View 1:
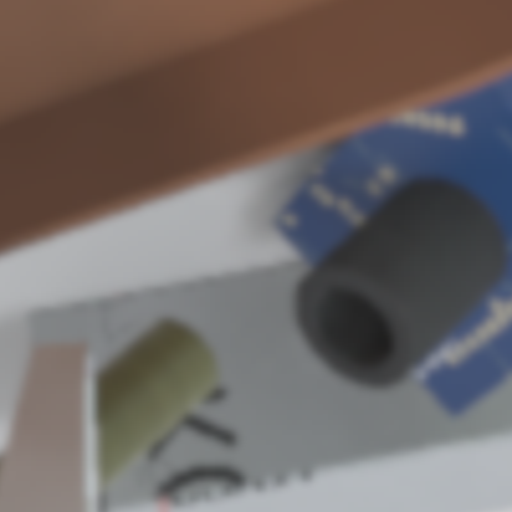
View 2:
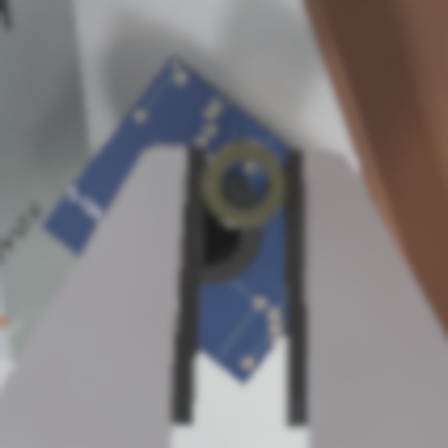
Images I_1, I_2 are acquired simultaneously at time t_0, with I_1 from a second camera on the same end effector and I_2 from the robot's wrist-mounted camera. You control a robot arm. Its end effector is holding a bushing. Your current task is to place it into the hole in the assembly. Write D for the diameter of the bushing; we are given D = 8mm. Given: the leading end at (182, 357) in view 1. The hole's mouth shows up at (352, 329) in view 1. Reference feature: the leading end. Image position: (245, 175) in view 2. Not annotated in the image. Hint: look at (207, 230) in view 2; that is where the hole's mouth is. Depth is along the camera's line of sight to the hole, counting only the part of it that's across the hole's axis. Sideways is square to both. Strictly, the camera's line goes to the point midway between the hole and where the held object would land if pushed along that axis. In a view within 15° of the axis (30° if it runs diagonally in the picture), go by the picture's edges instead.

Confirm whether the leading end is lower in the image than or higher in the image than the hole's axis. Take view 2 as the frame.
higher
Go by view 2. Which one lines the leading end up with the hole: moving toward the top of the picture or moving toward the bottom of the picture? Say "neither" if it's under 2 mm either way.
down
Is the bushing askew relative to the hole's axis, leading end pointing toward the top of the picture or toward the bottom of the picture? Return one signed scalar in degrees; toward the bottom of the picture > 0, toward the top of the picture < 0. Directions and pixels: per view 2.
1
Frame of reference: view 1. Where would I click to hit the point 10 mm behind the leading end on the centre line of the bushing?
(111, 418)
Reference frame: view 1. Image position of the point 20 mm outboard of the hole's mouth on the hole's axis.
(226, 451)
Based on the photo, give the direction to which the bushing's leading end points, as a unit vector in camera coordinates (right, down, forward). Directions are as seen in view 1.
[0.63, -0.55, 0.55]
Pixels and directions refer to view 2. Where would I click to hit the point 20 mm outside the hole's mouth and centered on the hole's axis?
(203, 247)
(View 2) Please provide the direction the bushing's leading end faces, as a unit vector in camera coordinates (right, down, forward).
[-0.01, -0.04, 1.00]
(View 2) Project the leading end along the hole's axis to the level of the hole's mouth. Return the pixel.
(245, 168)
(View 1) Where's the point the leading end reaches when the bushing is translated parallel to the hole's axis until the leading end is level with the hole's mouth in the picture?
(282, 266)
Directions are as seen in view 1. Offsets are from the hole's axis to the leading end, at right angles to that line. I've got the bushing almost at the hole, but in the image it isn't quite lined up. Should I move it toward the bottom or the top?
bottom
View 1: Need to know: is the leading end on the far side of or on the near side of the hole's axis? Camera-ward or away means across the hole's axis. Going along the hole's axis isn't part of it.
far side
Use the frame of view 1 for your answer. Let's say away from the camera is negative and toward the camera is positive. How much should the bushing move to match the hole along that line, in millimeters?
+1.0 mm
